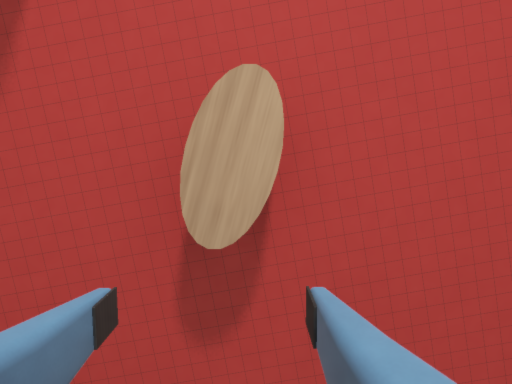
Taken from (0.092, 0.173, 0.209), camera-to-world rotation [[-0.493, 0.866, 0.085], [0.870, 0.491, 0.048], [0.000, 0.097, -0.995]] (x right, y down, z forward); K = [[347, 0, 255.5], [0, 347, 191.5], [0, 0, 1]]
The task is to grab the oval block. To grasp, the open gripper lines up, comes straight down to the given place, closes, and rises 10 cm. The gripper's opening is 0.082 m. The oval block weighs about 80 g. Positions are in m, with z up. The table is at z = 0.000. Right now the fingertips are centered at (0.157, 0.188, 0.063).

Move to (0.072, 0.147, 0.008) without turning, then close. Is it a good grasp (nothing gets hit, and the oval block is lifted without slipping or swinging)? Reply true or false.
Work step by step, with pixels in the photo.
Open fingertips: (161, 103) and (306, 103)
Their height above the table: 0.008 m
Way in: clear.
The fingers overlap it by 0.032 m from their tips.
Width at the pads: 0.039 m
Once gripped, the pads press on it about 15° from head-on.
Weight: about 80 g
Center of mass: (234, 158), 0.032 m horizontally from the middle of where it's gripped
The pads can hold that.
Answer: true

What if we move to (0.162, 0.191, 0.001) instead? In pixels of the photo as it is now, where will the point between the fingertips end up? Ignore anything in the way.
(225, 271)

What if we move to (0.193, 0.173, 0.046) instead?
(154, 337)
